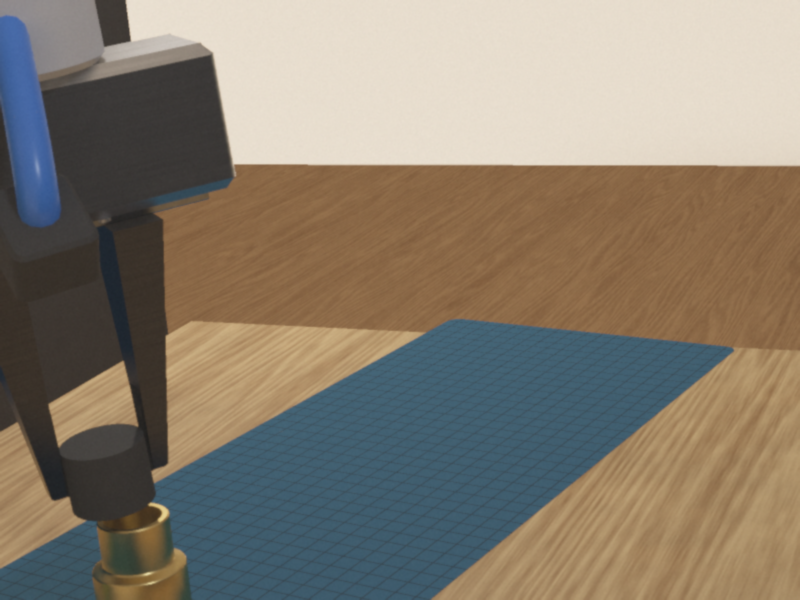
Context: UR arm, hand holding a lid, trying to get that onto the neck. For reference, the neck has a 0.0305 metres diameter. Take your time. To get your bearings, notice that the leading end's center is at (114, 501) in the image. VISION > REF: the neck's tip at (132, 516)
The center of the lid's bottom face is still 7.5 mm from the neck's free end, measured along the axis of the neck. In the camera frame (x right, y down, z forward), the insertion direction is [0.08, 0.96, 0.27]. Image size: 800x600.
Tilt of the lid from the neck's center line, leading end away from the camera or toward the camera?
away
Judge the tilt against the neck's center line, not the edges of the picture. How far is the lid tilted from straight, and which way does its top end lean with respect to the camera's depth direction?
2.3 degrees, top end toward the camera
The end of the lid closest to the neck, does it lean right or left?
It leans right.
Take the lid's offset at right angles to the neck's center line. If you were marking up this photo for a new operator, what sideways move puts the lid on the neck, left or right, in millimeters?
Right, 6.6 mm
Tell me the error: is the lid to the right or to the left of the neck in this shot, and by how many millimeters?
To the left, 6.6 millimeters
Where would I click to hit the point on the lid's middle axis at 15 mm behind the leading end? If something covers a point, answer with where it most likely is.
(107, 469)
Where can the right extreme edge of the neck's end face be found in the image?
(167, 511)
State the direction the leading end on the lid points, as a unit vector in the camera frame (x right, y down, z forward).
[0.14, 0.94, 0.32]
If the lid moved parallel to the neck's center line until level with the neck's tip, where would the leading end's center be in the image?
(116, 518)
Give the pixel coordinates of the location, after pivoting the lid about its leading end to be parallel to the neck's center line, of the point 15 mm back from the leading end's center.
(109, 468)
